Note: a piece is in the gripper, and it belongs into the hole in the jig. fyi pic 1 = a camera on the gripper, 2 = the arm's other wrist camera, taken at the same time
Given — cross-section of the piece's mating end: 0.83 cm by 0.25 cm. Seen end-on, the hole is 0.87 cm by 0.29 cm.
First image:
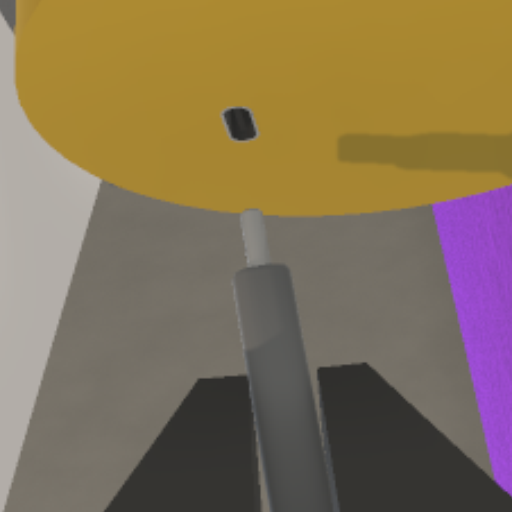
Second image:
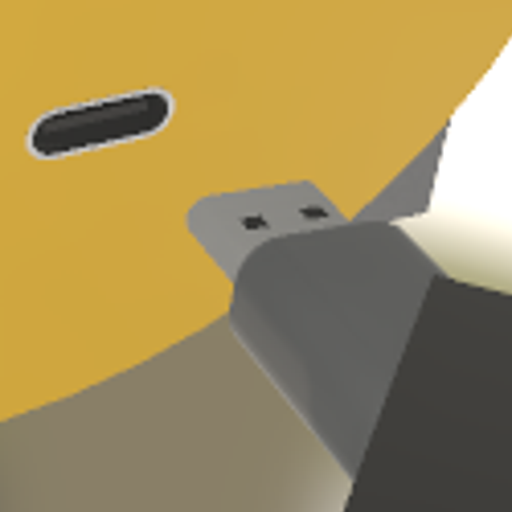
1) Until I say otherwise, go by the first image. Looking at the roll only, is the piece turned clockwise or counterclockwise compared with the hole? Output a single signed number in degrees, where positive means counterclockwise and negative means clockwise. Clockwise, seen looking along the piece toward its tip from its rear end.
-5
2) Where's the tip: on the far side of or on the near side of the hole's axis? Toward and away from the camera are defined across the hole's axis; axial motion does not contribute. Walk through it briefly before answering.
The first image: tip at [252, 221], hole at [240, 124]
The second image: tip at [250, 204], hole at [101, 123]
Let g be the gap along the axis, d the offset away from the first image's camera, and s the offset to the right in the first image
s ≈ 0.3 mm
In the first image it looks 11.0 mm out along the axis: 0.9 g + 0.43 d = 11.0
In the second image it looks 4.0 mm across the axis (right is positive): 0.8 d + 0.6 s = 4.0
Solving: g = 9.9 mm, d = 4.8 mm
Final answer: Far side
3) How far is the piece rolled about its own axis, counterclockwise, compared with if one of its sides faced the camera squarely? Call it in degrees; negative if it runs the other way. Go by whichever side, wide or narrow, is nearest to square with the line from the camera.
-1
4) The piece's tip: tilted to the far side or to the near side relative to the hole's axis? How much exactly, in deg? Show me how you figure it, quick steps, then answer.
If it were straight, the piece would be seen about 69° from end-on
It's seen about 69° from end-on
Its rear end leans 69 - 69 = 0°
Final answer: 0°
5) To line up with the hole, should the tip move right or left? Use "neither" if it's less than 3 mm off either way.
neither
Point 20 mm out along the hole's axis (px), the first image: [255, 293]
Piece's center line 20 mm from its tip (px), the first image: [281, 392]
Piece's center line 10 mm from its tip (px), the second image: [344, 308]
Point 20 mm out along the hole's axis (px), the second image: [261, 342]
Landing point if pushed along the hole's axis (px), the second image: [174, 109]
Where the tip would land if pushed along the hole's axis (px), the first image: [244, 141]
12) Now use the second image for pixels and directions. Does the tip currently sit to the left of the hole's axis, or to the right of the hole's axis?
Right
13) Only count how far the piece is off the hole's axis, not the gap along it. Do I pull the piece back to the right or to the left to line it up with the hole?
left
